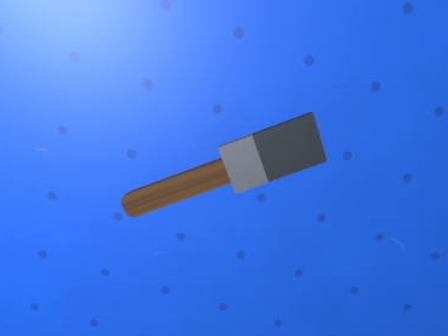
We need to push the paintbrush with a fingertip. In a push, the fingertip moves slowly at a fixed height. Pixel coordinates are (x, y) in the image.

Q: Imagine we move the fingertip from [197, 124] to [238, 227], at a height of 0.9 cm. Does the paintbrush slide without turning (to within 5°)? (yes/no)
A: no
